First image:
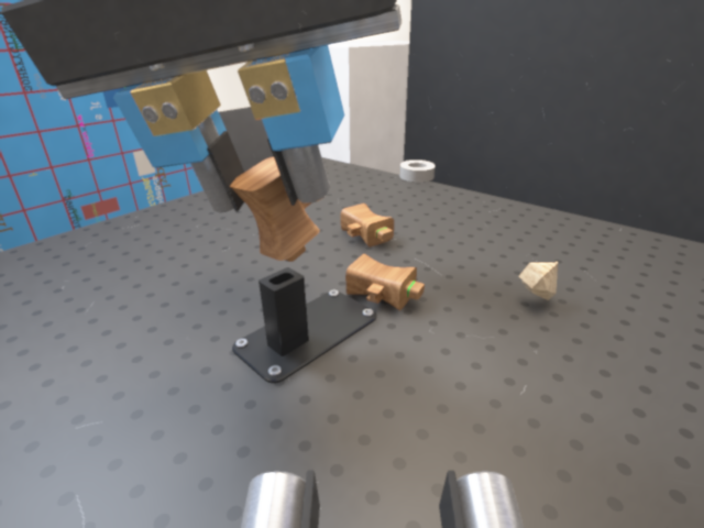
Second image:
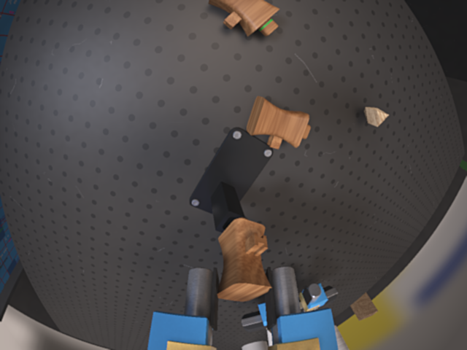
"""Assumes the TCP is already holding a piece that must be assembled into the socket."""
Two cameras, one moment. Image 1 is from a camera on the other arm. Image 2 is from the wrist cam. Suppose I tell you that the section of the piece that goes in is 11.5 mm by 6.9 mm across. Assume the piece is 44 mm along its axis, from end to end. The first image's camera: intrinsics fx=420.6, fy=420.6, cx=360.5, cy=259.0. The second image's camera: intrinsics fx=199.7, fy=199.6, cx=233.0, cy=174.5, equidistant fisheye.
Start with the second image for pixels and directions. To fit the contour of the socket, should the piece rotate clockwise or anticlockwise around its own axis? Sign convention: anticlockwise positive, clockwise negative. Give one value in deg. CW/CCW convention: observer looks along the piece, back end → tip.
-5.4

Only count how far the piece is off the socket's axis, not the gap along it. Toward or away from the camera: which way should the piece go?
Away from the camera

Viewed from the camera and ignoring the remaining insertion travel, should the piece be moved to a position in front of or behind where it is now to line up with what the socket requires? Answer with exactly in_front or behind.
behind

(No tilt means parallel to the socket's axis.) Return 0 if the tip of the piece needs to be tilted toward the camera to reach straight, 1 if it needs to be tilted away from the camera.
1

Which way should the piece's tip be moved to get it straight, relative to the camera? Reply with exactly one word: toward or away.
away

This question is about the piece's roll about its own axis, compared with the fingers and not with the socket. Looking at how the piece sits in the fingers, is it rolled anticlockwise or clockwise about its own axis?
Clockwise
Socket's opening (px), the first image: [281, 278]
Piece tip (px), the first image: [295, 254]
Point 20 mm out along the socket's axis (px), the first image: [277, 240]
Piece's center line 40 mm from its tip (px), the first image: [266, 181]
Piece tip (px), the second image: [240, 223]
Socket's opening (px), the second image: [230, 224]
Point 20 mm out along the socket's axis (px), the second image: [235, 245]
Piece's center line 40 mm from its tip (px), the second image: [242, 286]
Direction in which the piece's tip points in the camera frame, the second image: [0.00, -0.62, 0.79]
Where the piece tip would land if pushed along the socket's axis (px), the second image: [237, 213]
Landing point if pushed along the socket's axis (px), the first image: [296, 271]
